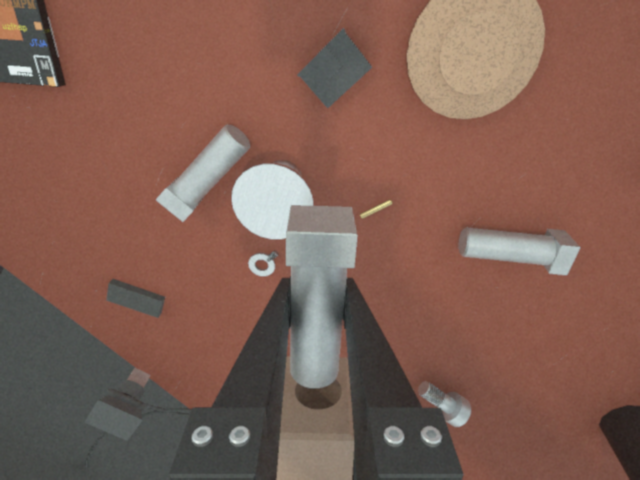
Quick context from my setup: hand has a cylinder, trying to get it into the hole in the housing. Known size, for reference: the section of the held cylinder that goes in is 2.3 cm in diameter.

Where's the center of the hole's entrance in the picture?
[318, 390]

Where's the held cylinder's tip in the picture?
[314, 371]

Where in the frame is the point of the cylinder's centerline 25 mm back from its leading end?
[316, 330]

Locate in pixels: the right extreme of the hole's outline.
[341, 390]

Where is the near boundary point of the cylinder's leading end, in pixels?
[314, 387]

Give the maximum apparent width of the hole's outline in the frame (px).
47 px

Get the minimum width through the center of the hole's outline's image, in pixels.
36 px

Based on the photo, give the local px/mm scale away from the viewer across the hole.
1.6

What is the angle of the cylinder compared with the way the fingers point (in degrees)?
88°

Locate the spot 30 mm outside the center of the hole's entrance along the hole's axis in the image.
[318, 342]

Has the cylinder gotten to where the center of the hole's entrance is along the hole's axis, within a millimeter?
no

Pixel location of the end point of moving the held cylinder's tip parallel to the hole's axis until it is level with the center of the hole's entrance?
[314, 390]

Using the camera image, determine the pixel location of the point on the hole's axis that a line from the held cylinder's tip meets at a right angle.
[318, 371]

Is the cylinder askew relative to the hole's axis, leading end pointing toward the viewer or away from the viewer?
away

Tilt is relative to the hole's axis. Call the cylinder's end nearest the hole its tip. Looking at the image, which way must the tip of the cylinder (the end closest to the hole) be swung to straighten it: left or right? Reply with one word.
right

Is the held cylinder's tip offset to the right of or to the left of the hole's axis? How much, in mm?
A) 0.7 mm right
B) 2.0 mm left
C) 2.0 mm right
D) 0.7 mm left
B
